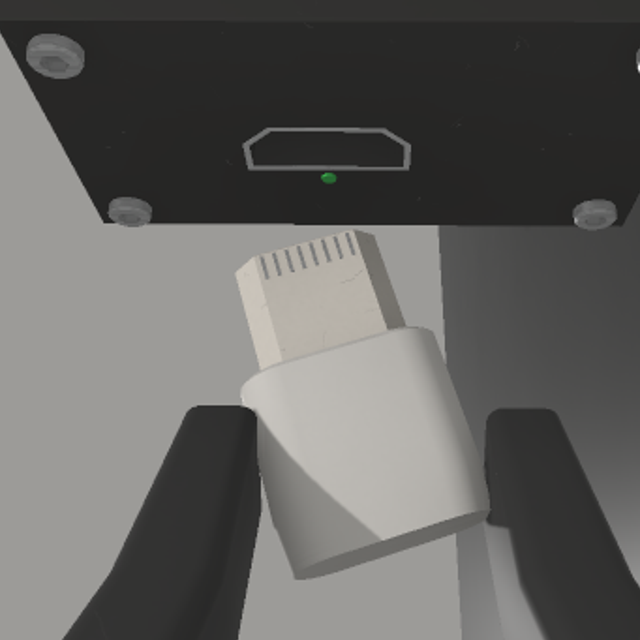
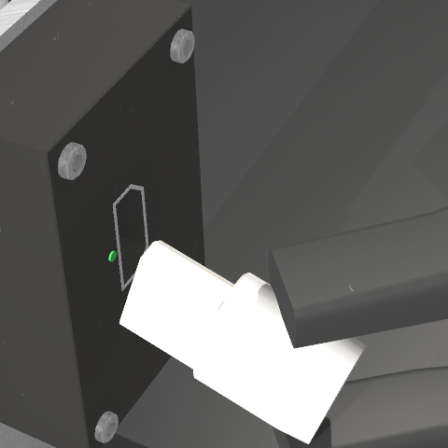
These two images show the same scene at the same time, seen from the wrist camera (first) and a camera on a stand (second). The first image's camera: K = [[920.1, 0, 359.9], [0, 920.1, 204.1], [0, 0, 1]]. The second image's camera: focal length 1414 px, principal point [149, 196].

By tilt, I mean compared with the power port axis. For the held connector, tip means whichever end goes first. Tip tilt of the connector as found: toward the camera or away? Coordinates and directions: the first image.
As found, the tip is tilted 2° away from the camera.
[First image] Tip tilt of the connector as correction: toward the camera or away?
As correction, the tip should be tilted 2° toward the camera.
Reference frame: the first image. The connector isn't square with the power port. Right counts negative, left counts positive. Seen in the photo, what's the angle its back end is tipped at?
-18°
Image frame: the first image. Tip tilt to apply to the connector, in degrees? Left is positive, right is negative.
-18°
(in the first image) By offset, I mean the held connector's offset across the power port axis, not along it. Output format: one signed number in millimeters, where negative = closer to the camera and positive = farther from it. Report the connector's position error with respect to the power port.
12
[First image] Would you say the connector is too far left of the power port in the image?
Yes
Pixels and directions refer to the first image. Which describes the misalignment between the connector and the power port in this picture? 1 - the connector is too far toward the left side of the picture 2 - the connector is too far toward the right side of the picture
1
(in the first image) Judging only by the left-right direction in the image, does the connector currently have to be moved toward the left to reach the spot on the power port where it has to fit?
No
